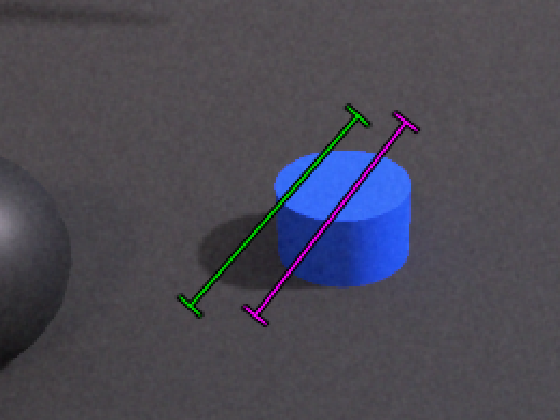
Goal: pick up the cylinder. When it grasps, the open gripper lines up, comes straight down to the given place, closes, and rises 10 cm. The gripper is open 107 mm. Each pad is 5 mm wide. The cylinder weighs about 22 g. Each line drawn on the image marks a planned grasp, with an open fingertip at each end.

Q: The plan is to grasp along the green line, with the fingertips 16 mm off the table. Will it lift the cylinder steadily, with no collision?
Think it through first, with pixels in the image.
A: Open fingertips: (190, 306) and (357, 115)
Way in: clear.
The fingers overlap it by 6 mm from their tips.
They only catch its edge, so the first finger pushes it aside.
Answer: No.
